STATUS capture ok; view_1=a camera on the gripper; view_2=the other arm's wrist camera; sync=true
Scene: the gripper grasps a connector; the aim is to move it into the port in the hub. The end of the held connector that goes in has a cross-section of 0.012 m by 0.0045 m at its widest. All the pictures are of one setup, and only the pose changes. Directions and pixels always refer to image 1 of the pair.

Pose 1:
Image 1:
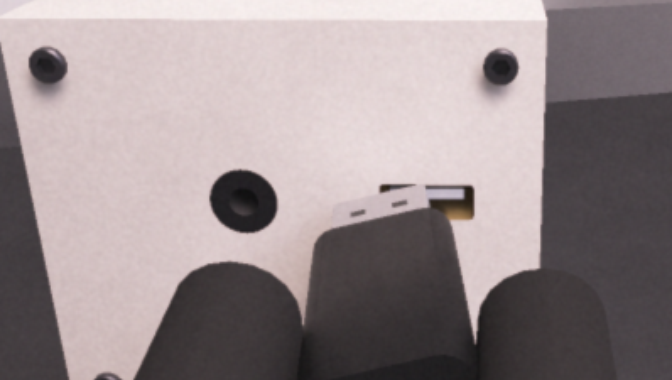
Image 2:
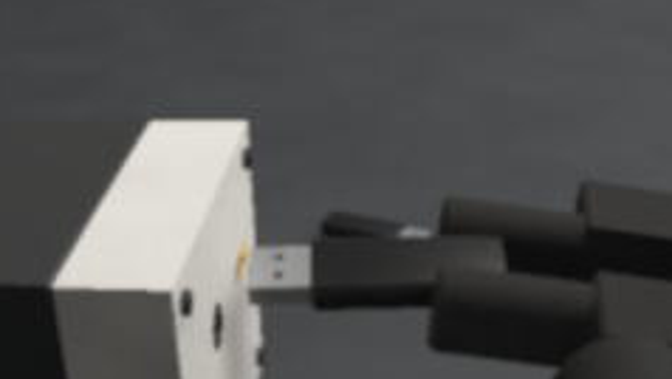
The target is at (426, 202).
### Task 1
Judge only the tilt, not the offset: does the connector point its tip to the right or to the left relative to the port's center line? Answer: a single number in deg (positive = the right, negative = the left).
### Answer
-5

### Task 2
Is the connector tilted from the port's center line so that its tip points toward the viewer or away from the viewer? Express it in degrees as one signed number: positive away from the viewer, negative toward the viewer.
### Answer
2
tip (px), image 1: (382, 209)
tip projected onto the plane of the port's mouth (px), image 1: (384, 201)
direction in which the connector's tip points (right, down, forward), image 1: [-0.10, -0.44, 0.89]
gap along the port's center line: 2.7 mm

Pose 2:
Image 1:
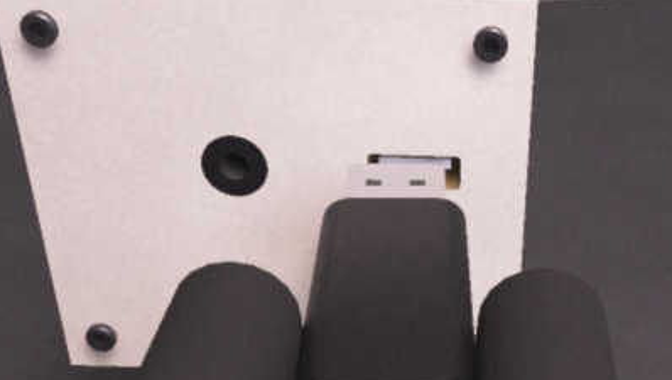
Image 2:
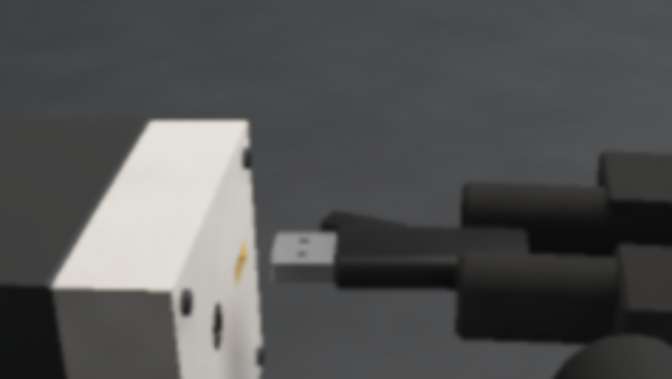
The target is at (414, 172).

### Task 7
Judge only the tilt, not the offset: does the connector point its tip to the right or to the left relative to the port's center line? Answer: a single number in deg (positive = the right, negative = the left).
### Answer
-3

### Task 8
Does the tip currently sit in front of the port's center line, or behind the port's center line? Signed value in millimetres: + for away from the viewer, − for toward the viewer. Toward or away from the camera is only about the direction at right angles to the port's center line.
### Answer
-1.9

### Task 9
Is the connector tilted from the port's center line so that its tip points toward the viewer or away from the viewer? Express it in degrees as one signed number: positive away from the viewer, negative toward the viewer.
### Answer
1
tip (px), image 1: (396, 179)
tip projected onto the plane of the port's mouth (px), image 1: (400, 156)
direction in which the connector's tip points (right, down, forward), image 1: [-0.05, -0.54, 0.84]
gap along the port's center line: 7.0 mm

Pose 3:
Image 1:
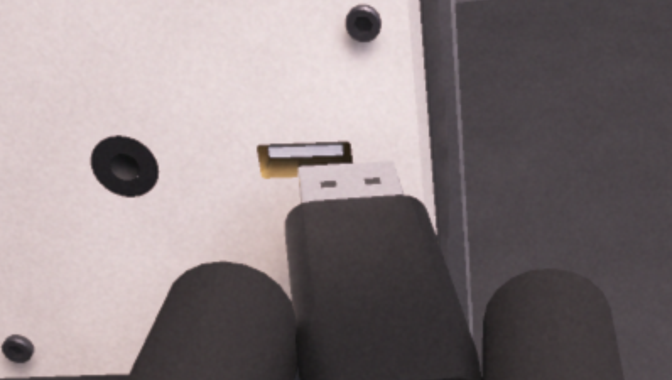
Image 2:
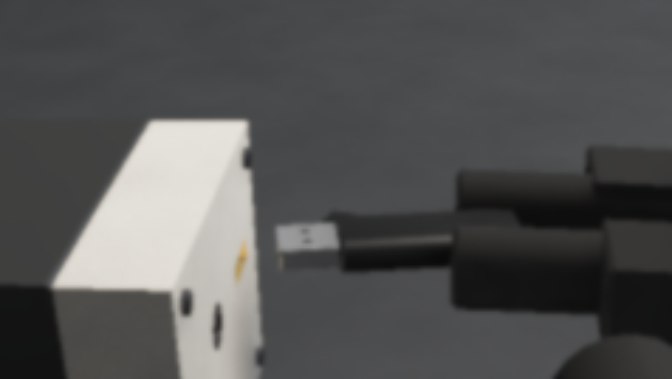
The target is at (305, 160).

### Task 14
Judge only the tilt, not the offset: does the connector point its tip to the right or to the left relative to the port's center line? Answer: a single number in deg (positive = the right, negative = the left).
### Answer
-11

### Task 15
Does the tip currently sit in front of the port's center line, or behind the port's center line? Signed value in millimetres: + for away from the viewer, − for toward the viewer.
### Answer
-2.3
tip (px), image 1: (346, 179)
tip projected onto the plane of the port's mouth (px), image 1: (352, 158)
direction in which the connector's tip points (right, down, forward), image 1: [-0.21, -0.54, 0.82]
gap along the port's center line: 6.4 mm

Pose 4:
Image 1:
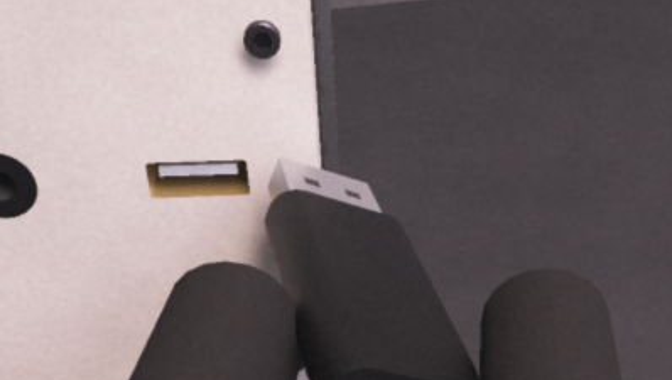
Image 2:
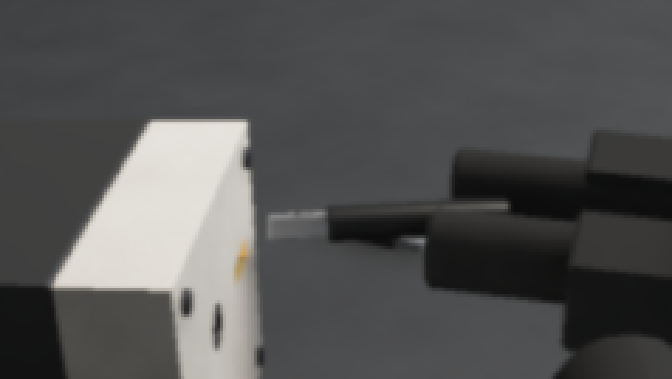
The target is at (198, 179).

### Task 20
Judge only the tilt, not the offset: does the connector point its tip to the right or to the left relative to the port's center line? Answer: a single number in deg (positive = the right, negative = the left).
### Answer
-9

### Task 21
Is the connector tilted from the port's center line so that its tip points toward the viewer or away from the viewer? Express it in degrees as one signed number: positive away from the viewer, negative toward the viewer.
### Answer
2
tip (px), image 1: (318, 185)
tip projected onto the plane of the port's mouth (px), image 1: (318, 174)
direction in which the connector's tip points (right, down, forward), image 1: [-0.30, -0.52, 0.80]
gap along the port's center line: 3.2 mm
